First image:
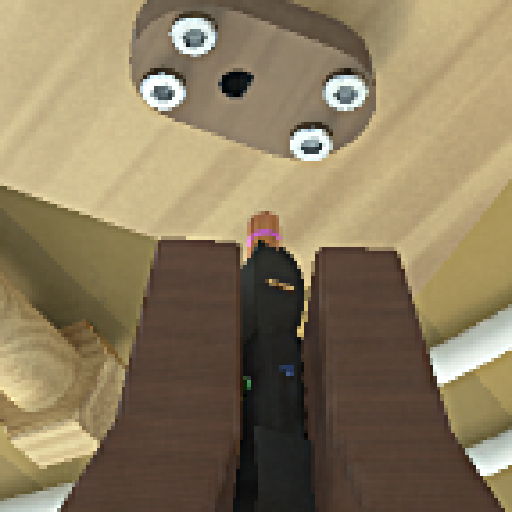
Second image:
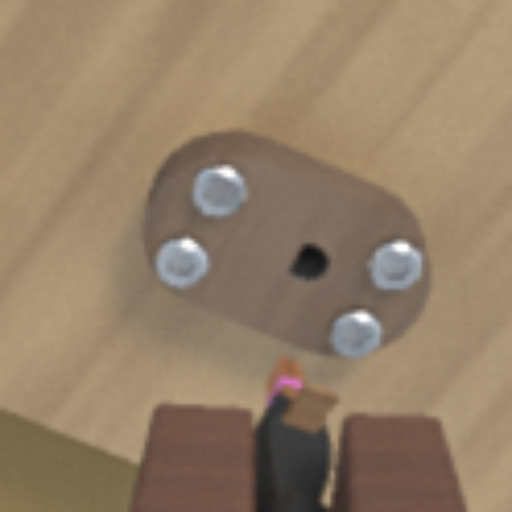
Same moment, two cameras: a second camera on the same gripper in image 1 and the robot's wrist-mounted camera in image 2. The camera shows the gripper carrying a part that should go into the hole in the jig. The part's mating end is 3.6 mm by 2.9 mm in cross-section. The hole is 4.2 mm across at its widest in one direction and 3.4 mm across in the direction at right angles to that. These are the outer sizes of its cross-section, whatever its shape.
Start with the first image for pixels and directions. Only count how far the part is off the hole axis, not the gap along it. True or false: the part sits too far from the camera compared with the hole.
True
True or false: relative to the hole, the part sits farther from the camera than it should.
True
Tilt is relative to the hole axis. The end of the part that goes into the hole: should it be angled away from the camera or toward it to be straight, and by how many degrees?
Toward the camera, 6°
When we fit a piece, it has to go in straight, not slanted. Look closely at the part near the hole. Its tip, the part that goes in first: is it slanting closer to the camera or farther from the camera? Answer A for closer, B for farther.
B
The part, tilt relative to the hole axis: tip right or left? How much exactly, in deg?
0°
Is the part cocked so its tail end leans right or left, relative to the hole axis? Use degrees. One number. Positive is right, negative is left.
0
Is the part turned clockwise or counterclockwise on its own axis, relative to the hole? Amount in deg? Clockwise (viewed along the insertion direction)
Unclear from this view: somewhere between 18° clockwise and 14° counterclockwise. A closer look or another angle would help.
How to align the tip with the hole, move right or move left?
left
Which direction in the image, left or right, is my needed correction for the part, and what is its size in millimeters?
Left, 2.7 mm
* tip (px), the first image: (264, 224)
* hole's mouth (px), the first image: (237, 84)
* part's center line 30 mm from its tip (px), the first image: (269, 437)
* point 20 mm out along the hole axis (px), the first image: (239, 199)
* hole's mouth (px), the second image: (307, 262)
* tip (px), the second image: (283, 372)
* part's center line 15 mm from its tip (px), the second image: (286, 487)
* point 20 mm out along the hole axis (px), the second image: (313, 368)
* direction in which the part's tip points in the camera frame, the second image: [0.01, -0.37, 0.93]
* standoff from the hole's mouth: 22.6 mm
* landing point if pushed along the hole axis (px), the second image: (281, 252)
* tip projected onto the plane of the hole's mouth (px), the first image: (260, 92)
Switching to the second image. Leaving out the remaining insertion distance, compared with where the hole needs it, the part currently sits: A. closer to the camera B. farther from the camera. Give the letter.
A
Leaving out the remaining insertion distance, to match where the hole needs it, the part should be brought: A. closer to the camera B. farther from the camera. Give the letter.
B
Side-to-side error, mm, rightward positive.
-2.6 mm
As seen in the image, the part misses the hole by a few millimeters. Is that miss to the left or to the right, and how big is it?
To the left, 2.6 mm
